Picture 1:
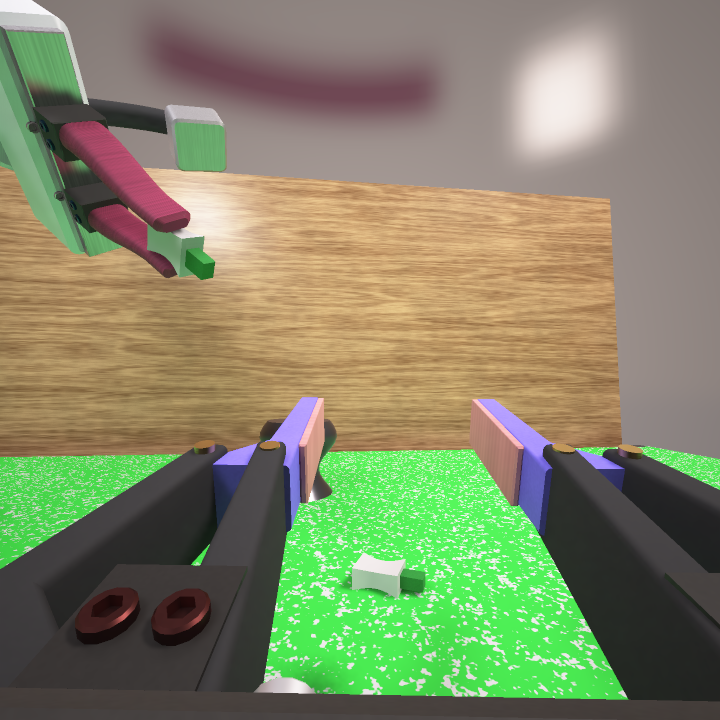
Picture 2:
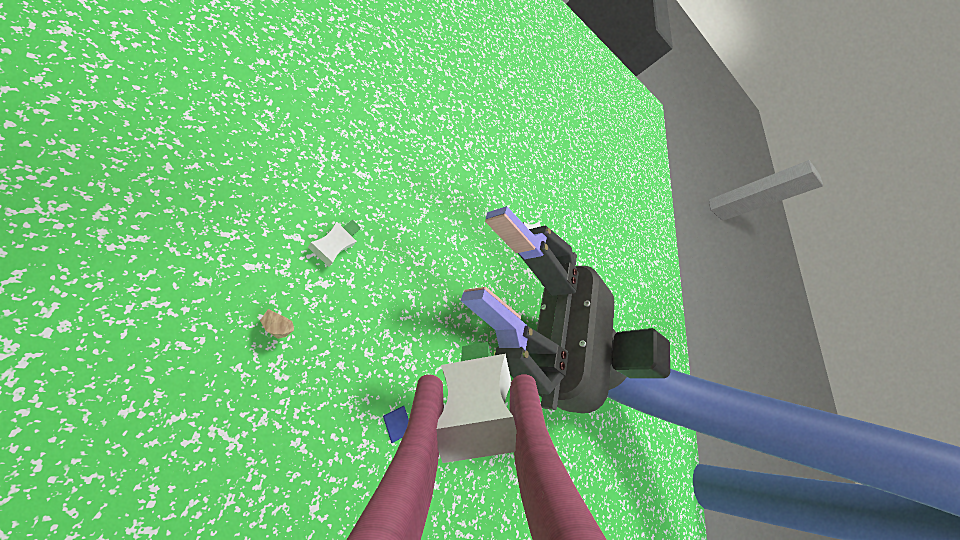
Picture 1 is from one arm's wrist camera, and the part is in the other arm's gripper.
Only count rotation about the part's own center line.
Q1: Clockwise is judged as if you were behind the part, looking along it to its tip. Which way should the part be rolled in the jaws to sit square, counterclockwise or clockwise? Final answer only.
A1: clockwise
